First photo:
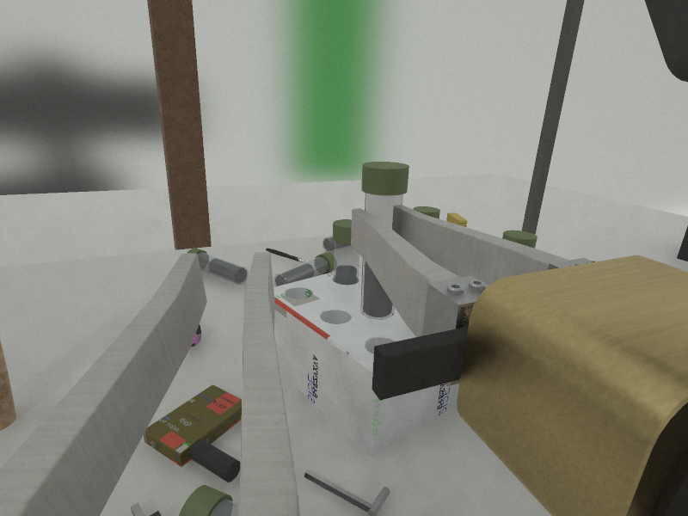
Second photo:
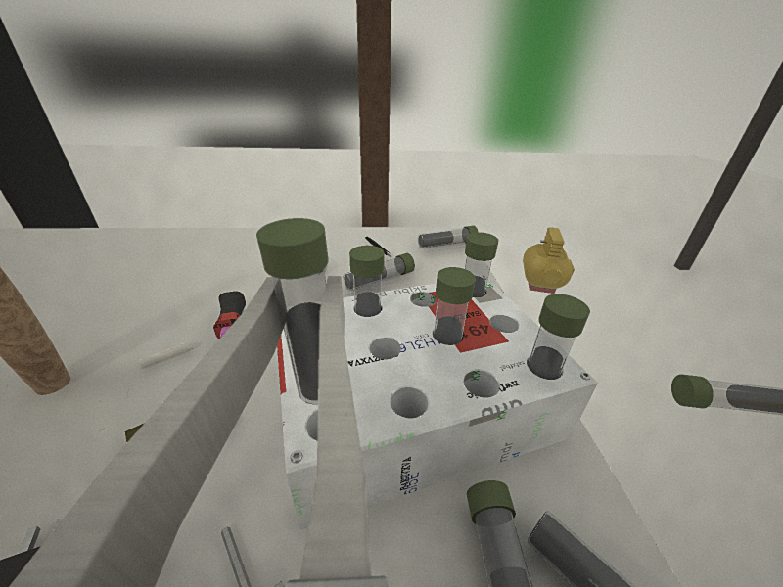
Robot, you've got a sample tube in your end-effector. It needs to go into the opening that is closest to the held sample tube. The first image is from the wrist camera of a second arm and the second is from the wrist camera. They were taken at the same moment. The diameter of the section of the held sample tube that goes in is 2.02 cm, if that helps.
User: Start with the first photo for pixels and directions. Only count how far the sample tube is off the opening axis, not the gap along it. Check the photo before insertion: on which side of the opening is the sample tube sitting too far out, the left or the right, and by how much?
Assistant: The left, 4.6 mm
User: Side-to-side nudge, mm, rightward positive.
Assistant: 4.6 mm
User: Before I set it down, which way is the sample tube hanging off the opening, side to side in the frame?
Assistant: Left
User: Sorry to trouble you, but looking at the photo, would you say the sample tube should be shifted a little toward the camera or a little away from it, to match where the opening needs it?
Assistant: toward
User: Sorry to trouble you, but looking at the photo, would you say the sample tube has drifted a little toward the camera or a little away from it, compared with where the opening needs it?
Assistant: away
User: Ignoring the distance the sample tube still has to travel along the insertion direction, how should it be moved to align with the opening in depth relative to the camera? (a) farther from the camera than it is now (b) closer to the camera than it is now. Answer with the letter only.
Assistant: b
